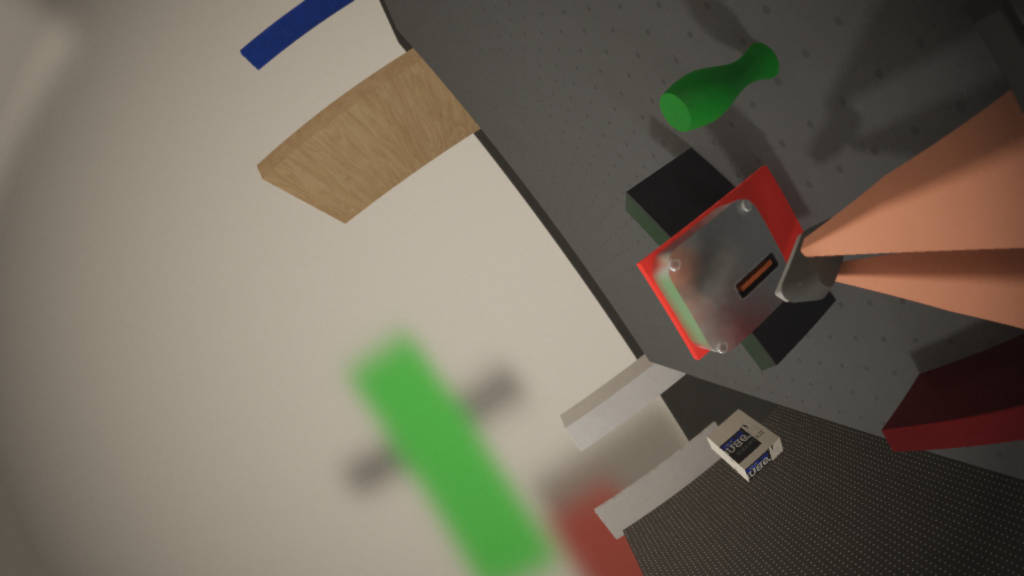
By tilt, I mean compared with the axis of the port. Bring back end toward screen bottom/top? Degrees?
Toward screen bottom, 5°
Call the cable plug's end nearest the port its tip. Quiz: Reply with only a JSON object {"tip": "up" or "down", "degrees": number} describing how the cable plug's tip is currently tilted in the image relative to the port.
{"tip": "down", "degrees": 5}
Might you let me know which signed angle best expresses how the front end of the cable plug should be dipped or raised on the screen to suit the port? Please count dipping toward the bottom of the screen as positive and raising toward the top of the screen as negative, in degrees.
-5°
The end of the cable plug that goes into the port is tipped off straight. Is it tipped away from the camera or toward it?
away
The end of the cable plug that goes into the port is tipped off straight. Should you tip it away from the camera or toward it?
toward
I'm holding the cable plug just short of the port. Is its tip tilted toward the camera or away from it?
Away from the camera.
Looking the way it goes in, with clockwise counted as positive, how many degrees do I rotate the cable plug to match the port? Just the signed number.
+25
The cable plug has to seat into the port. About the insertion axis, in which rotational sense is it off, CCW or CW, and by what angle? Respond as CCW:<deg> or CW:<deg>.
CCW:25
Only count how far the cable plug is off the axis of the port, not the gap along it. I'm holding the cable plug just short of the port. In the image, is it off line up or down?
up
